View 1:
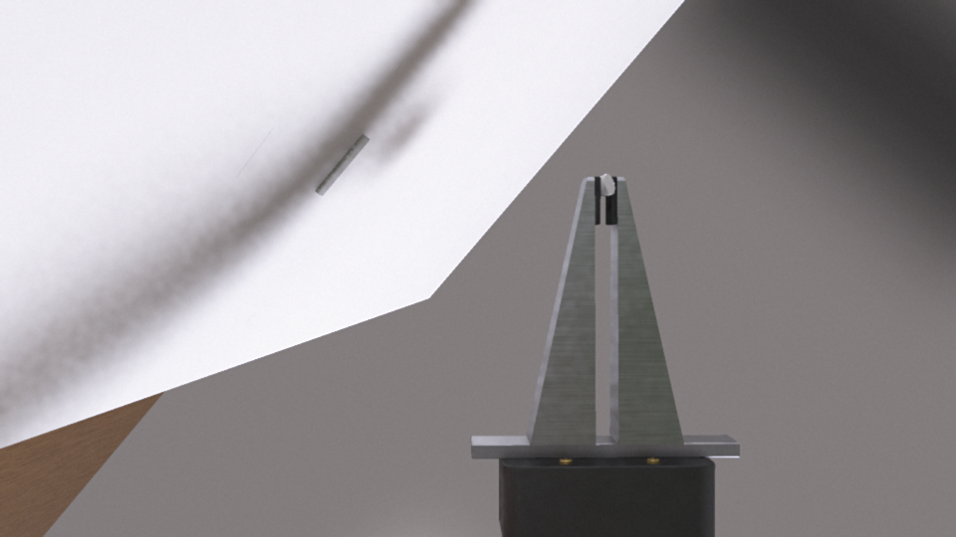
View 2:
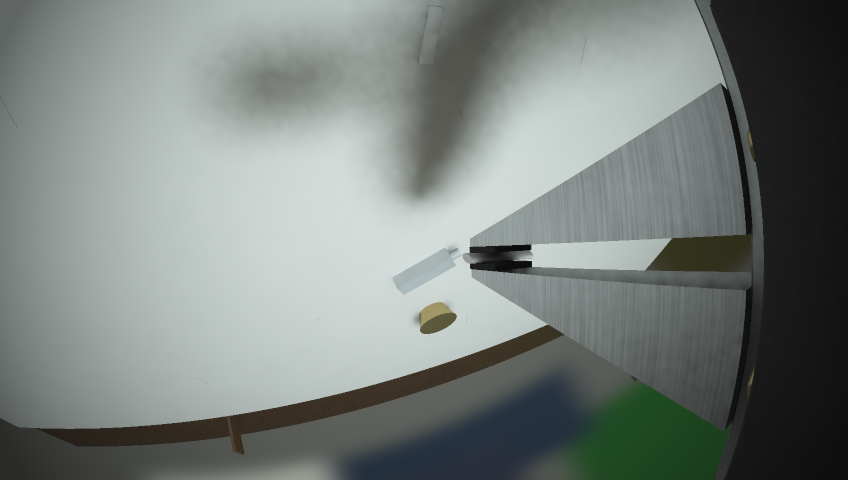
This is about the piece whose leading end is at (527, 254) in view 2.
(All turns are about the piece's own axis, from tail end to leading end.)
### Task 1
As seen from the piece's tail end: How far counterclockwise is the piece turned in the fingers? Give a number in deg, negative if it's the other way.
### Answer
-16
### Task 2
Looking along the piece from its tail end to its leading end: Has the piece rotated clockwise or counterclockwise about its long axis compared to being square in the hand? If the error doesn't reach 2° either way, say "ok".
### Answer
Clockwise
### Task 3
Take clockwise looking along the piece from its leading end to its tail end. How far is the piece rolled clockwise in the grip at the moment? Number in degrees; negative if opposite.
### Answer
-16
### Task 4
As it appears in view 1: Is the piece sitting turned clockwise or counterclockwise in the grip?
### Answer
Counterclockwise
